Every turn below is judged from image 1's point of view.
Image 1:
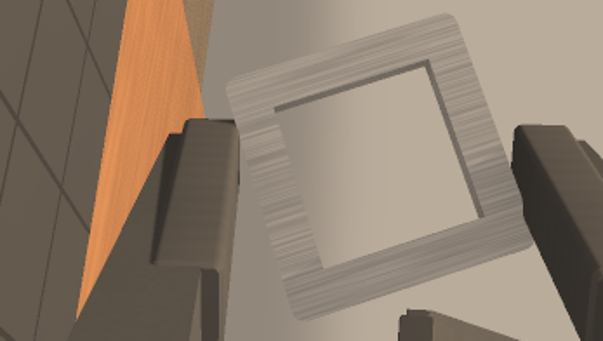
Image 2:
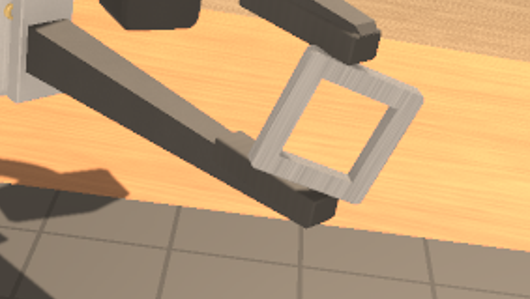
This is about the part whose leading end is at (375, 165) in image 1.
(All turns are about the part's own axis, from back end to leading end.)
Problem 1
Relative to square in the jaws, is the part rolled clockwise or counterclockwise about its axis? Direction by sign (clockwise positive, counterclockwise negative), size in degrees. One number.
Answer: -18
